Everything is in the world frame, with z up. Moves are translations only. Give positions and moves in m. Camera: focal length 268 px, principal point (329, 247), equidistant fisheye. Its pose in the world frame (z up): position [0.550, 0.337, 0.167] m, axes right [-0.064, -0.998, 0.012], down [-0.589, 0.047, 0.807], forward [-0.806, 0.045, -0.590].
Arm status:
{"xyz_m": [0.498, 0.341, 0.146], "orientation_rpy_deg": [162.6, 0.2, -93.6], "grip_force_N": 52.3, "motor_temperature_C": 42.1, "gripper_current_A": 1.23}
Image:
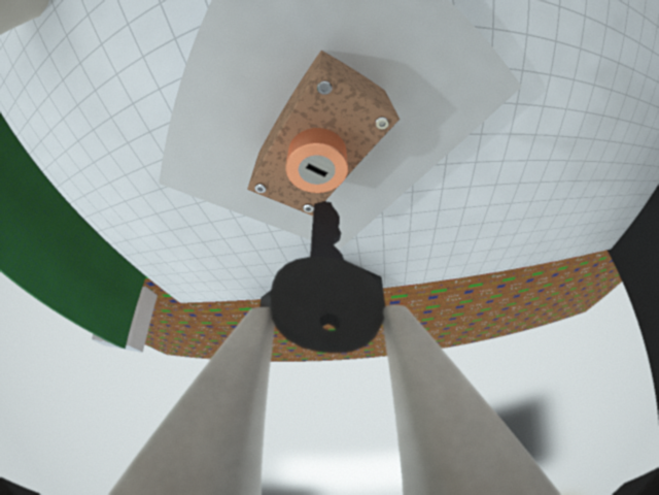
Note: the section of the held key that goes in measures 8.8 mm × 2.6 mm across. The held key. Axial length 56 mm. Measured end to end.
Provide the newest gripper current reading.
1.23 A

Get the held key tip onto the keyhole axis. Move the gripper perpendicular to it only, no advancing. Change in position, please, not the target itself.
[0.000, 0.004, 0.000]

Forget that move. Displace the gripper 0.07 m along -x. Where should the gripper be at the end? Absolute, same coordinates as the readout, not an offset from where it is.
[0.428, 0.341, 0.146]
